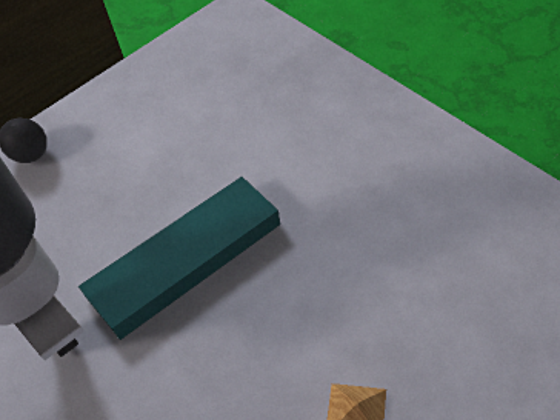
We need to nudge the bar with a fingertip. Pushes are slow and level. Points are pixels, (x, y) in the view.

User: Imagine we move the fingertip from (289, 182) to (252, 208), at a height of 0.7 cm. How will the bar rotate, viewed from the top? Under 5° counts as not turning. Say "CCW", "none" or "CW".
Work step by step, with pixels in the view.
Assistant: In the view, it goes mostly left.
The center of mass is at (184, 253).
The push's line passes through the center of mass.
Pushing left, through the center of mass, slides it with almost no turn.
Answer: none
